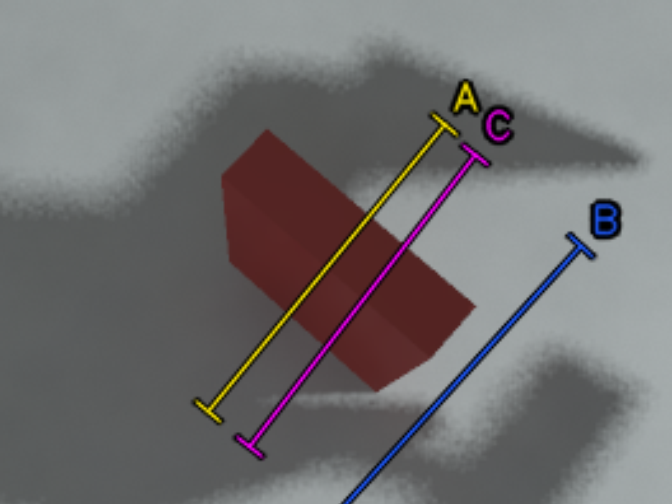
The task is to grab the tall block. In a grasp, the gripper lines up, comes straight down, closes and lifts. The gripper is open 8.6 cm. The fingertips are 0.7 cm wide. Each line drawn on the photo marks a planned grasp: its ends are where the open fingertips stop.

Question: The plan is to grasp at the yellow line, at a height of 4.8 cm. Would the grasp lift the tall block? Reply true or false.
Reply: true
